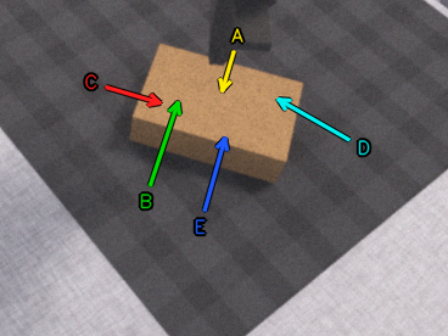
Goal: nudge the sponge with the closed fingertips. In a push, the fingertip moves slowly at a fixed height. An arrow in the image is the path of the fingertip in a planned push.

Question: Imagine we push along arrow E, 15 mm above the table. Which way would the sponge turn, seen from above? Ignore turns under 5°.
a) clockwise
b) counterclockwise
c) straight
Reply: b
